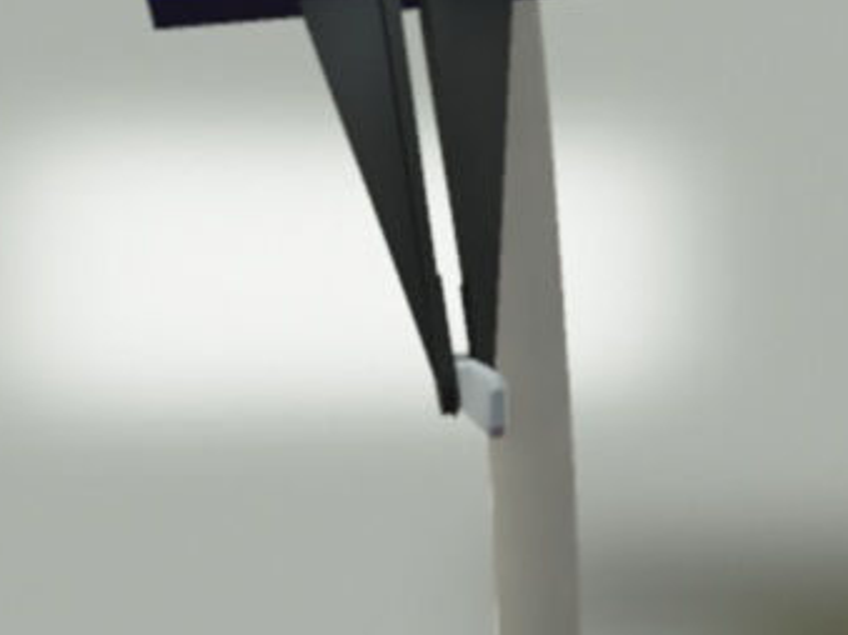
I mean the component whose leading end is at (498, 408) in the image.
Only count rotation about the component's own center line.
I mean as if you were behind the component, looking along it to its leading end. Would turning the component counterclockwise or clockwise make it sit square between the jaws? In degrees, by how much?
7° clockwise
